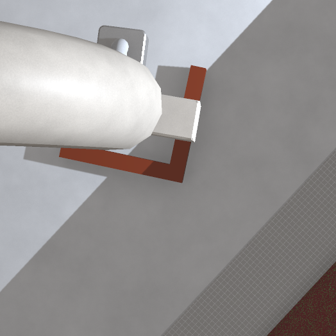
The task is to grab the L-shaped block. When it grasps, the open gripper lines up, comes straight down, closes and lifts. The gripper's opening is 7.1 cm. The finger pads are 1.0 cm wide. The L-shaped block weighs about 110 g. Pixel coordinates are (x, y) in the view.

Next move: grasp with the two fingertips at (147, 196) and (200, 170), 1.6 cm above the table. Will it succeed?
No
